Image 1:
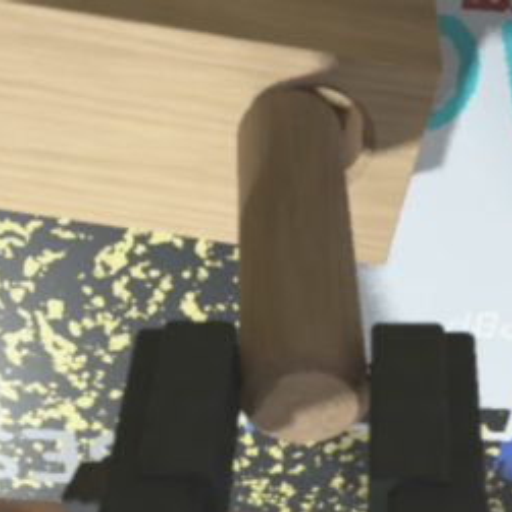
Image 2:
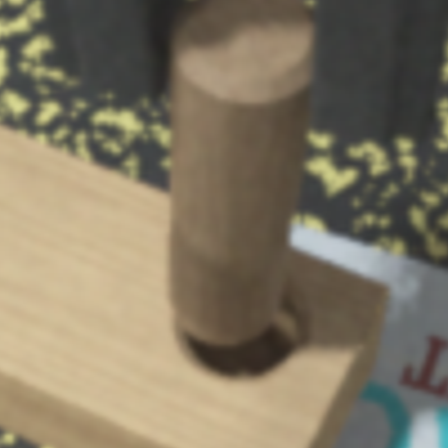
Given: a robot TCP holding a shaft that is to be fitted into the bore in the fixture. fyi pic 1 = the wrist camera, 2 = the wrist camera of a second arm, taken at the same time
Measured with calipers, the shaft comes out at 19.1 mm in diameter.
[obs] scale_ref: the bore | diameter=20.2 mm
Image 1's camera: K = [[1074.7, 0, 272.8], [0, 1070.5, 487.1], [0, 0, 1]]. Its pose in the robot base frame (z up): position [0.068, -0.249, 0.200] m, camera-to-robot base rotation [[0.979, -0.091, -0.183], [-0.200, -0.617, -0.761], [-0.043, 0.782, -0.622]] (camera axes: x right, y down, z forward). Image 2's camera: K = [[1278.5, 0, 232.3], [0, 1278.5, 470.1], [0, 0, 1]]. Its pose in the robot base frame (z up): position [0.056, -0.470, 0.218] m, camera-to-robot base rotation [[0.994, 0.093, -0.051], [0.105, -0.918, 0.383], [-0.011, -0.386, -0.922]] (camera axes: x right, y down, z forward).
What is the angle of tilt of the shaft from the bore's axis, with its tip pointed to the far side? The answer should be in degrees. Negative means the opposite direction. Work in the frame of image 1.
0
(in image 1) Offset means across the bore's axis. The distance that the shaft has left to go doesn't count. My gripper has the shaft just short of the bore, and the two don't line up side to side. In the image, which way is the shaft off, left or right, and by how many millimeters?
Left, 4 mm
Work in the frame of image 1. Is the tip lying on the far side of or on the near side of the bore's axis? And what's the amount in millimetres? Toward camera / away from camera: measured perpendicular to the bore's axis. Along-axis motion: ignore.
near side, 3 mm
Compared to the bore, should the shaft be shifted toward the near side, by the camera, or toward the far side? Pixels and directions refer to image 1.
Toward the far side, 3 mm.
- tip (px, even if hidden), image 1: [288, 131]
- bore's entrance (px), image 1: [311, 142]
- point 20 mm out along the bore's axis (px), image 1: [308, 208]
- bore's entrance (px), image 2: [242, 321]
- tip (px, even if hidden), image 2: [223, 300]
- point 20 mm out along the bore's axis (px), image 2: [241, 258]
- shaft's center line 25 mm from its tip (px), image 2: [231, 222]
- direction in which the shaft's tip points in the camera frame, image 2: [-0.05, 0.36, 0.93]
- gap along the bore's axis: 1 mm
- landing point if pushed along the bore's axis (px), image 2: [223, 302]
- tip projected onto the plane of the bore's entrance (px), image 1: [288, 129]
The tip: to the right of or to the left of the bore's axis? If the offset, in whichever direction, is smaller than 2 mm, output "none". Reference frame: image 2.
left
